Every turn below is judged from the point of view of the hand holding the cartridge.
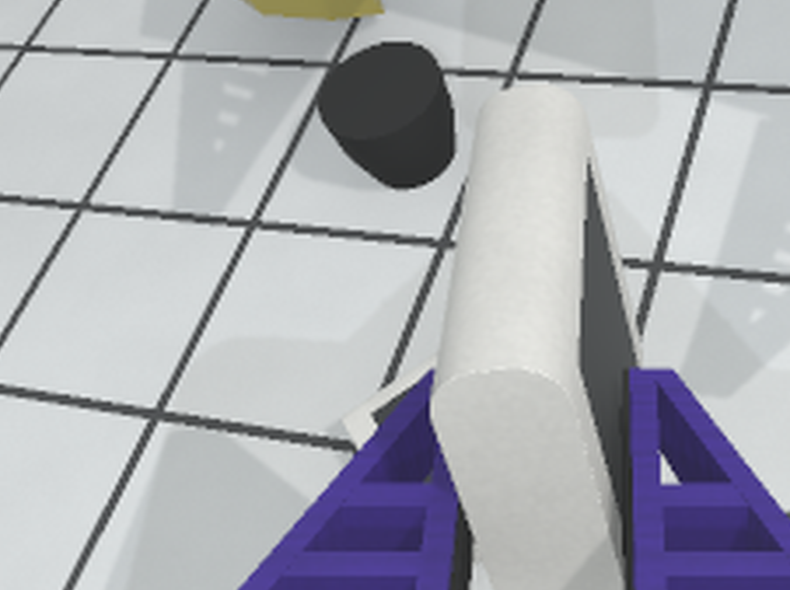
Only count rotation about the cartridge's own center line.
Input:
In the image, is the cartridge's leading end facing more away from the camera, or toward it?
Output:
Away
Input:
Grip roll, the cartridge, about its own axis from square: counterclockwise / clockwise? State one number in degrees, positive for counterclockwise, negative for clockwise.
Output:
11
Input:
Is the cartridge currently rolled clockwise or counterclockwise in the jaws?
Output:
Counterclockwise
